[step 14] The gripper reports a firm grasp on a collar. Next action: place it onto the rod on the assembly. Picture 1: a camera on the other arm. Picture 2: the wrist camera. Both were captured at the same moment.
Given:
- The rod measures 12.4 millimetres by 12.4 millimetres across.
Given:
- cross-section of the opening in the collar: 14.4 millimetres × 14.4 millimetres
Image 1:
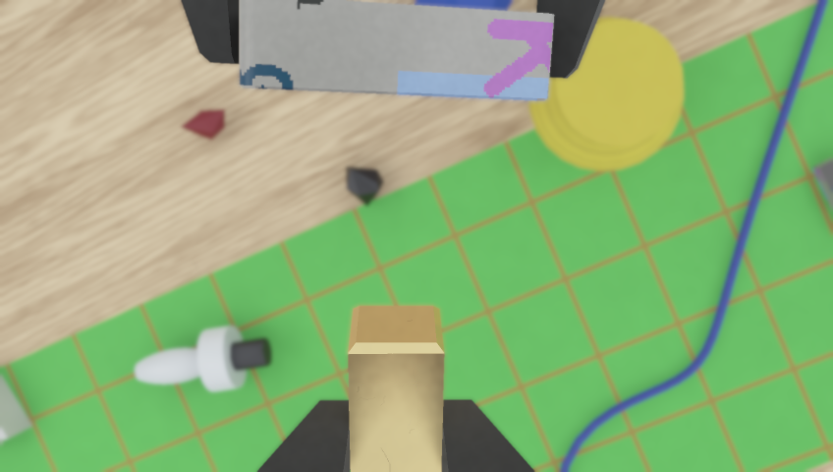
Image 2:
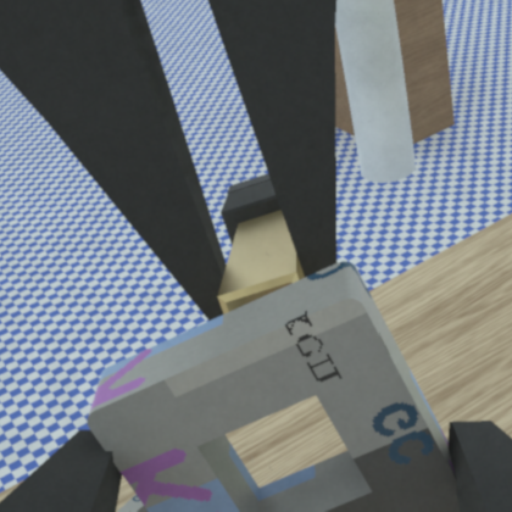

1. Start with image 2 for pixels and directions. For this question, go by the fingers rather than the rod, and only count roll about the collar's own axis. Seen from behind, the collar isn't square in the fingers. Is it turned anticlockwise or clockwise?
anticlockwise
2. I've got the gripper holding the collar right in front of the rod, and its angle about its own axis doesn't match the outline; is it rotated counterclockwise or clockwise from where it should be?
It's rotated 8° counterclockwise from where it should be.
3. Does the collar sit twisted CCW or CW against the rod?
It sits twisted 8° CCW.
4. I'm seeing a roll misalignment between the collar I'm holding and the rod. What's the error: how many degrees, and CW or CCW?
8° CCW
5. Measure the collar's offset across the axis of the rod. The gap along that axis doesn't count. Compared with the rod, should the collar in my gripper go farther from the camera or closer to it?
It should go closer to the camera.
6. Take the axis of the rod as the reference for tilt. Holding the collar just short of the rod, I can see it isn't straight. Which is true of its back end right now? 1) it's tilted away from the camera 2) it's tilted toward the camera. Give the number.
1
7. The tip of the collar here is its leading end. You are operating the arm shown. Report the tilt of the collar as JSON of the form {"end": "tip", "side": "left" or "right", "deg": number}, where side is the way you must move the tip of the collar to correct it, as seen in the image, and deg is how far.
{"end": "tip", "side": "right", "deg": 2}
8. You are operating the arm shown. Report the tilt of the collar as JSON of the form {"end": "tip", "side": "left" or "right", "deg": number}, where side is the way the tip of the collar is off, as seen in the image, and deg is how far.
{"end": "tip", "side": "left", "deg": 2}
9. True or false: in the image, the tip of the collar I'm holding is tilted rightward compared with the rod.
False
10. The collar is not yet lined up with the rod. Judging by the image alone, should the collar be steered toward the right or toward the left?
Toward the left
